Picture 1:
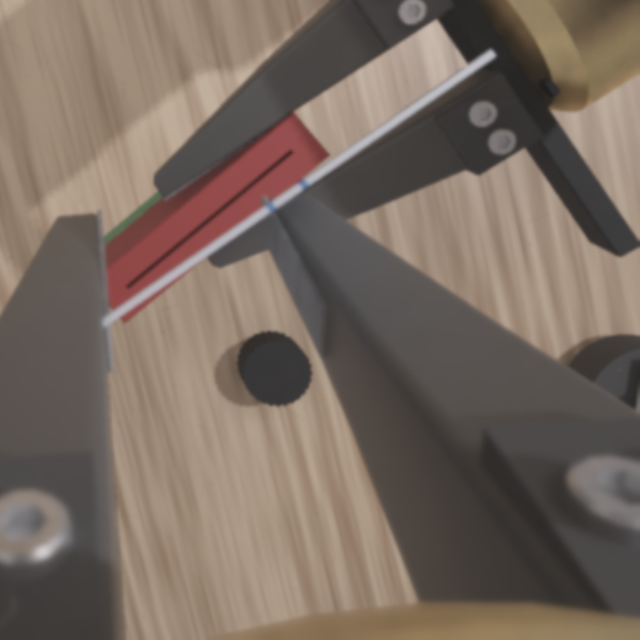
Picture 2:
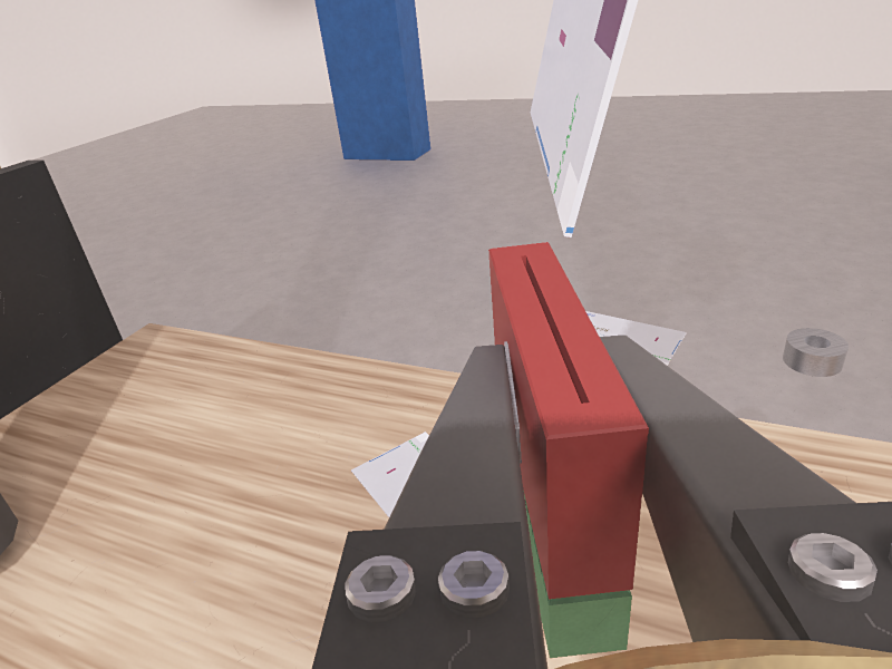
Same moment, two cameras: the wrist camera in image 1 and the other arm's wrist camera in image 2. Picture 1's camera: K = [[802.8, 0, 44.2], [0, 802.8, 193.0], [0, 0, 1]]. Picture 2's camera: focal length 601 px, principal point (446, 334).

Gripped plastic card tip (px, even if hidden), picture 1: (226, 239)
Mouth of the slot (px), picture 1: (208, 220)
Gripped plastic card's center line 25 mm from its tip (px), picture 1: (238, 230)
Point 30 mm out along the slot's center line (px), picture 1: (227, 240)
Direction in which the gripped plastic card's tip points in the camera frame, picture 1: [0.13, 0.12, 0.98]
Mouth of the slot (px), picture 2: (547, 313)
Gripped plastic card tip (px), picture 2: (545, 162)
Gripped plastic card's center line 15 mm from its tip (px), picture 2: (569, 62)
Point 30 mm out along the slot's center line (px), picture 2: (546, 150)
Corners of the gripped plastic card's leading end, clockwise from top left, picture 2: (530, 115), (535, 116), (569, 233), (562, 232)
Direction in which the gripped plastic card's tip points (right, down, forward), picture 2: [-0.13, 0.80, 0.58]
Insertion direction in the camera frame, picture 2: [0.10, 0.85, 0.51]
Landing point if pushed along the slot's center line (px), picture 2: (547, 314)
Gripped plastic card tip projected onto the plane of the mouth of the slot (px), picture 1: (208, 220)
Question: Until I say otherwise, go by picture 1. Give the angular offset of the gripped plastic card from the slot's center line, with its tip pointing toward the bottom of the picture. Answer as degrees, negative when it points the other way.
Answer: 13.4
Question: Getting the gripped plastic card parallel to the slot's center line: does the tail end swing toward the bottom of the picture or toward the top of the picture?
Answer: Down
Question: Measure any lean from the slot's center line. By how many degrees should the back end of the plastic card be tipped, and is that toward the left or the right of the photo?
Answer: 3.9°, toward the right.
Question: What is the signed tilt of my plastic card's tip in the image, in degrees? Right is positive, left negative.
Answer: 3.9°
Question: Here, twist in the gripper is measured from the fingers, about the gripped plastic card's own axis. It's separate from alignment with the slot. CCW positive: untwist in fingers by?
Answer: -30.1°
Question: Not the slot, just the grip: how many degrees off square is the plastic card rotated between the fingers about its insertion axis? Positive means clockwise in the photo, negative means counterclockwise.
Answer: -30.1°
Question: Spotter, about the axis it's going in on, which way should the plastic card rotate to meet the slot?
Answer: Counterclockwise
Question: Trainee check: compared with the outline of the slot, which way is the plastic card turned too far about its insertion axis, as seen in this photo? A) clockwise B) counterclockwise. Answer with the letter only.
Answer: A
